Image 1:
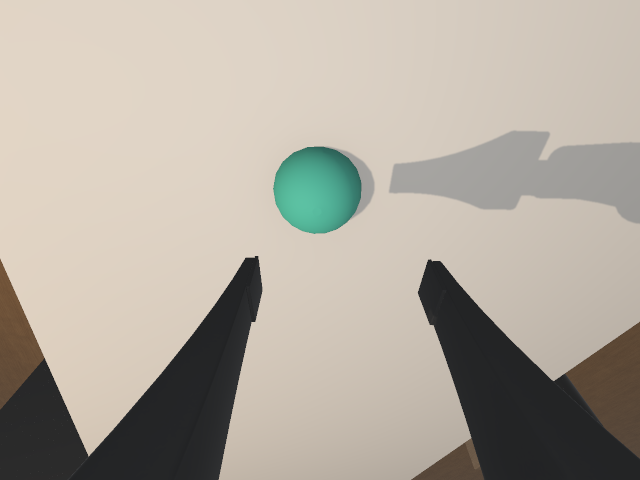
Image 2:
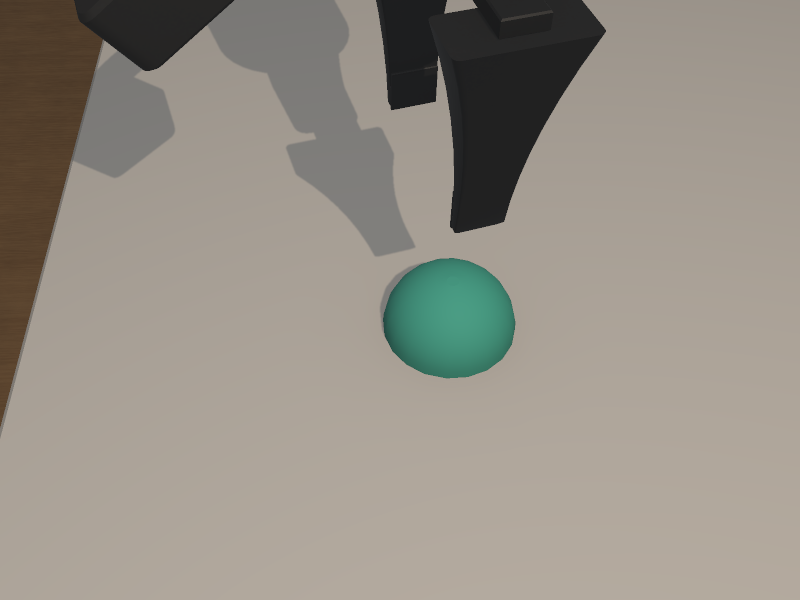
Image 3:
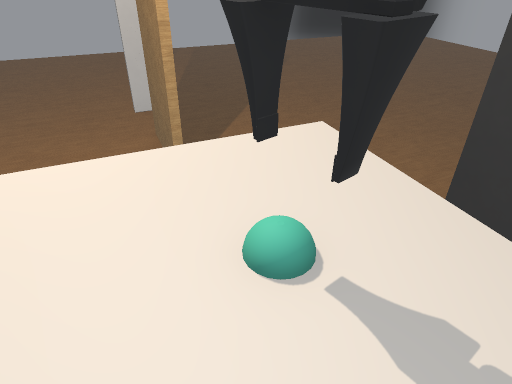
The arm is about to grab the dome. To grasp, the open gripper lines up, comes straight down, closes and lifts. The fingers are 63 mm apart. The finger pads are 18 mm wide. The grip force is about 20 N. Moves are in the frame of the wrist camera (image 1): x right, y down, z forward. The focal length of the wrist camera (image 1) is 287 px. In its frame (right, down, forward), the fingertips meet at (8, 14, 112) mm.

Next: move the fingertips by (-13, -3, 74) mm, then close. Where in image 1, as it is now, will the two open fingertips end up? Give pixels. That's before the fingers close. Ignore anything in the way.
(265, 255) and (362, 257)

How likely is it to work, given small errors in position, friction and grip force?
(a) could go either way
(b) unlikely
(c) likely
b

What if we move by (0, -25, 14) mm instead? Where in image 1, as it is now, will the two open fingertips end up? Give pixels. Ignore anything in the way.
(267, 212) and (410, 215)

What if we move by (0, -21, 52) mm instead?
(279, 225) and (390, 228)
